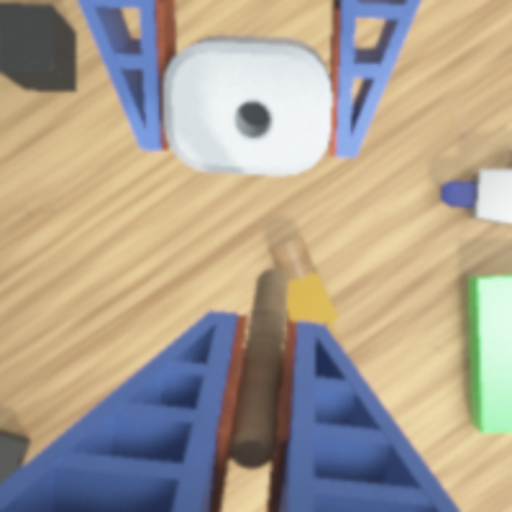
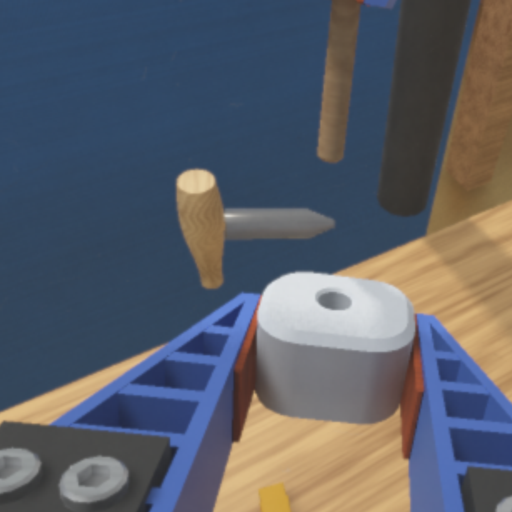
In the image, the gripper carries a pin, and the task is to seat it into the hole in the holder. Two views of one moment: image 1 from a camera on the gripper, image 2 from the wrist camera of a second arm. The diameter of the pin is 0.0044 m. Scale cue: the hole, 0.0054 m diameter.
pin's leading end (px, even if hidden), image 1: (272, 281)
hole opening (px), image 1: (252, 120)
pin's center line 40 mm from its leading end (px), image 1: (253, 430)
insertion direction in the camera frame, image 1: [-0.05, -0.34, 0.94]
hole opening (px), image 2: (335, 298)
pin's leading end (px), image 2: (329, 159)
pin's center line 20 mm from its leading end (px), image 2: (343, 33)
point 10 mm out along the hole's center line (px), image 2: (341, 242)
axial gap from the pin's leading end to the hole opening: 15.0 mm
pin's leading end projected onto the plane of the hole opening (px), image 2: (322, 237)
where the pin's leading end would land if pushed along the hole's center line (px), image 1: (276, 250)
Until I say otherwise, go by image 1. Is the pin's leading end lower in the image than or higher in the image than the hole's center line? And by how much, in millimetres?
lower, 19.8 mm
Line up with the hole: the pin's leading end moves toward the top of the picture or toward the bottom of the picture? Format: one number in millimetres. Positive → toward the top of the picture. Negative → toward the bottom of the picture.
19.8
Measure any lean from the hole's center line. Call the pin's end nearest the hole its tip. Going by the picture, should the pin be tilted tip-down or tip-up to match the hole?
tip-down
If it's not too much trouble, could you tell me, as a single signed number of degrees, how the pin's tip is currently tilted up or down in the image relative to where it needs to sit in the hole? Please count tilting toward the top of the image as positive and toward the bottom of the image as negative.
+3°
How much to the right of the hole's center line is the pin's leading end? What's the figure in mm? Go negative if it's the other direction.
2.9
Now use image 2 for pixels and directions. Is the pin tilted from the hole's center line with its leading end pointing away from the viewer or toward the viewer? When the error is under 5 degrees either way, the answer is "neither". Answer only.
neither
